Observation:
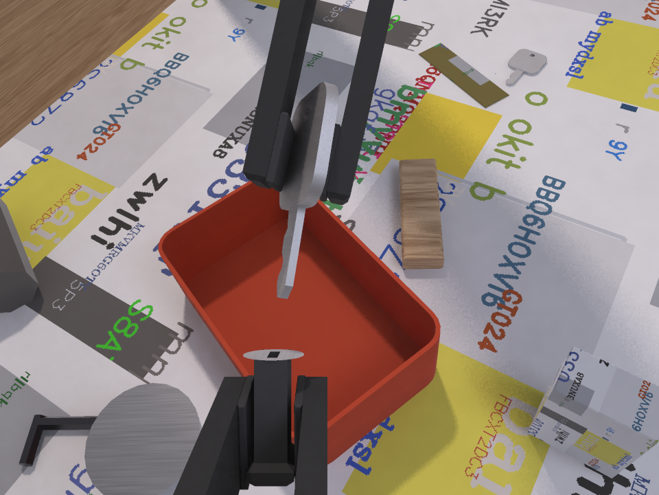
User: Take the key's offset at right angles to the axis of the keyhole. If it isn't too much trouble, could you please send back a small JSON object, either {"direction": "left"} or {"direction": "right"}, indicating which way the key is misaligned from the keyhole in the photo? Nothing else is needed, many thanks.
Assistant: {"direction": "right"}

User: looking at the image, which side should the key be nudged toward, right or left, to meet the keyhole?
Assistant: left

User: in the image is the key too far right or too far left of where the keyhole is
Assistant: too far right

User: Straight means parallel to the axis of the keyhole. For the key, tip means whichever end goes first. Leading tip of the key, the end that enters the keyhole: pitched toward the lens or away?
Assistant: Toward the lens

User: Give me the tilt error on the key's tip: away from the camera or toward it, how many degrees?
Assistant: Toward the camera, 3°

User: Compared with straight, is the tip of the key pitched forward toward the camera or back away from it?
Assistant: The tip is pitched forward toward the camera.

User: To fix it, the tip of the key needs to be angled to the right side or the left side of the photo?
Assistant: It needs to be angled to the right side.
